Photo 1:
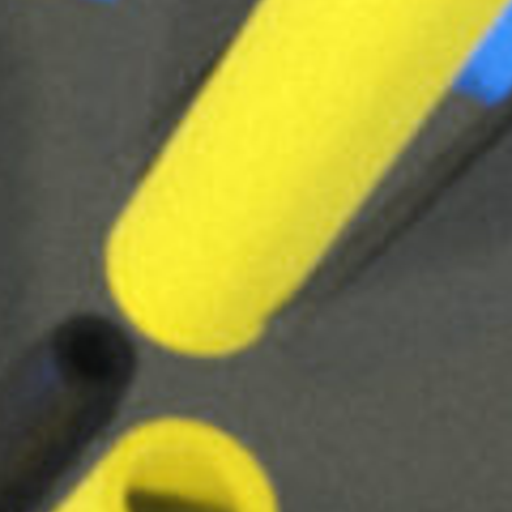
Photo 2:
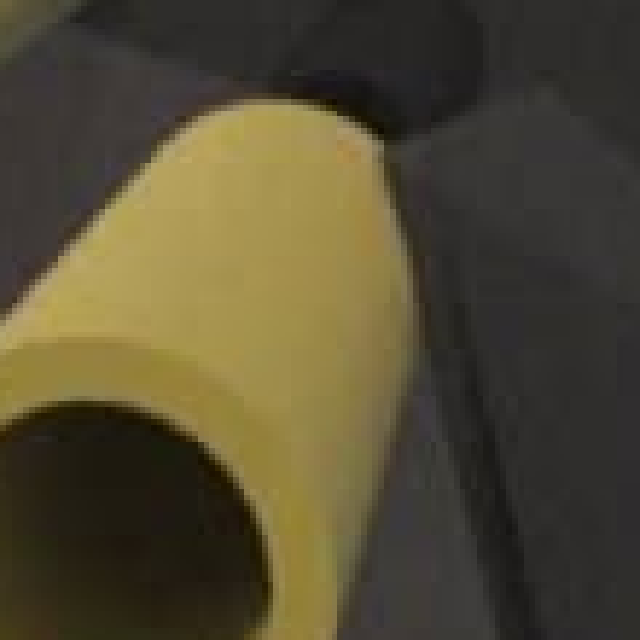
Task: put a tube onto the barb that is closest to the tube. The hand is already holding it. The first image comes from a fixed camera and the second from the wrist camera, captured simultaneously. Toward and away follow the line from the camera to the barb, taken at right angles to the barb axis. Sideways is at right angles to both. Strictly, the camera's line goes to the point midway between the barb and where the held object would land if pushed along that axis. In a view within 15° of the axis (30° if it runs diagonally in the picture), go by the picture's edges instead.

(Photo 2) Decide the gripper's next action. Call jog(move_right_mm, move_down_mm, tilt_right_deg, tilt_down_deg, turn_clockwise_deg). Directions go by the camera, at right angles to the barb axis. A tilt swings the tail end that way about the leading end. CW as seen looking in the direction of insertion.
jog(0.5, -1.4, -2, 3, 0)
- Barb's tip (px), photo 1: x=94, y=354
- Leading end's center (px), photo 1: x=192, y=275
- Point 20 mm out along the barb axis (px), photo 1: x=233, y=191
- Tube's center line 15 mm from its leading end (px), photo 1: x=290, y=135
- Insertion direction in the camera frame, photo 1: [-0.30, 0.30, 0.91]
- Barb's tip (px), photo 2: x=339, y=147
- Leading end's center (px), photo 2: x=279, y=255
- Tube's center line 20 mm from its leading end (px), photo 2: x=200, y=396
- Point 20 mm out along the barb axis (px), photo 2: x=252, y=280
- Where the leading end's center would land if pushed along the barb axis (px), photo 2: x=324, y=185
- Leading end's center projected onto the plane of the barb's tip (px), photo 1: x=118, y=360
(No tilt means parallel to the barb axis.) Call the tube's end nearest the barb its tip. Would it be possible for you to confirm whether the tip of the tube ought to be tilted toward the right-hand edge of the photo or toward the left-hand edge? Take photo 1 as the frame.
It ought to be tilted toward the left-hand edge.
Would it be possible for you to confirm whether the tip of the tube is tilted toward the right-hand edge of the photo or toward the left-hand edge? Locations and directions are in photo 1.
It is tilted toward the right-hand edge.
